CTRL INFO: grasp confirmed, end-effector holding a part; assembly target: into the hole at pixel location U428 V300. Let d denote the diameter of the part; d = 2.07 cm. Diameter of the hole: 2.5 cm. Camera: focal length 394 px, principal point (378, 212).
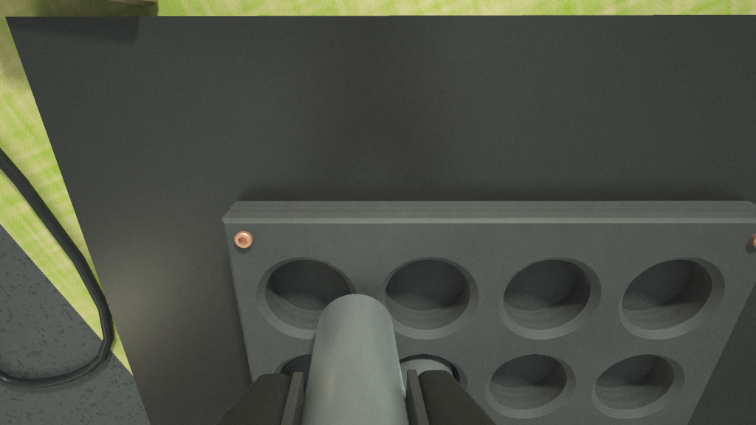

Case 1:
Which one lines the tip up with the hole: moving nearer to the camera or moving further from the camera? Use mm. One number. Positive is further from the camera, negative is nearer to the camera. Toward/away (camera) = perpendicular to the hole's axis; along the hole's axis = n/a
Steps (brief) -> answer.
Tip at (355, 328), hole at (428, 300)
Gap along the axis ≈ 6.9 mm
Pushed straight in, it lands at (356, 312)
Its miss has a component of 9.0 px further from the camera
Scale that way ≈ 2.79 px/mm
Offset = 9.0 / 2.79 = 3.2 mm
So: -3.2
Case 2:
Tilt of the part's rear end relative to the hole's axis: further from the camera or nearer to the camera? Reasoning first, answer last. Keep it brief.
If it were straight, the part would be seen about 41° from end-on
It's seen about 30° from end-on
Its rear end leans 41 - 30 = 11° nearer to the camera, so its tip points further from the camera
So: nearer
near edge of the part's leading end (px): (352, 294)
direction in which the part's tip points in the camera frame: [-0.06, -0.24, 0.97]
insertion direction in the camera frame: [0.00, -0.42, 0.91]
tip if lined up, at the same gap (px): (430, 316)
